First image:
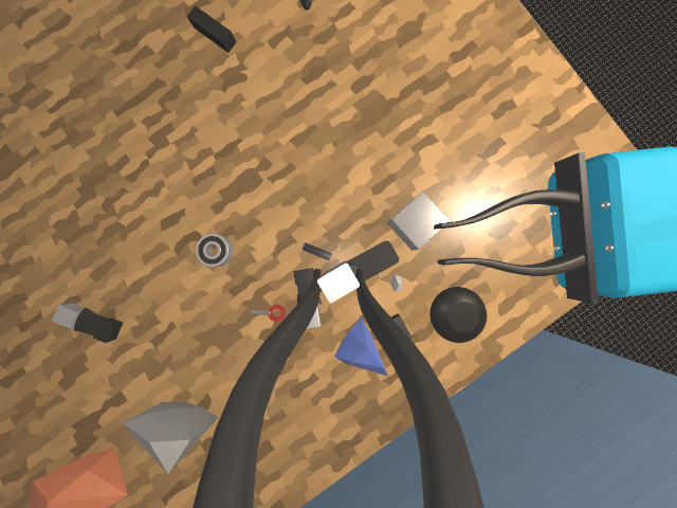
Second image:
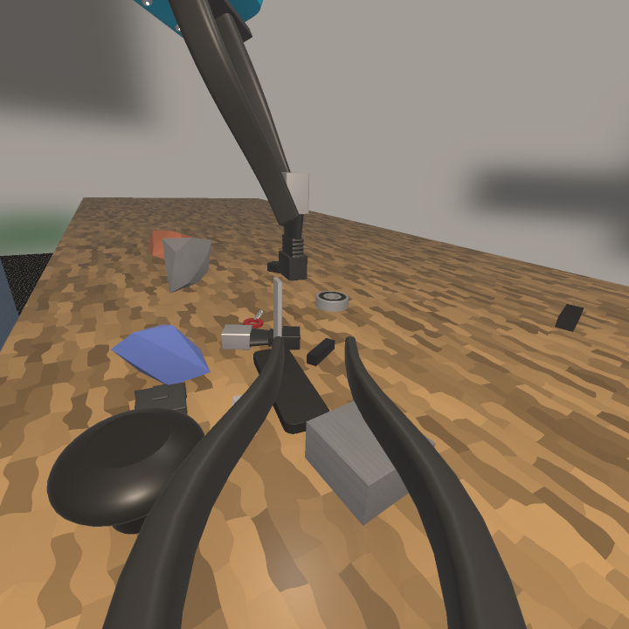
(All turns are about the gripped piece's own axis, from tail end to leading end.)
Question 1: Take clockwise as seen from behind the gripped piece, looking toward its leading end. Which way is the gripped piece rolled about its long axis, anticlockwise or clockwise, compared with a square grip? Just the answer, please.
anticlockwise
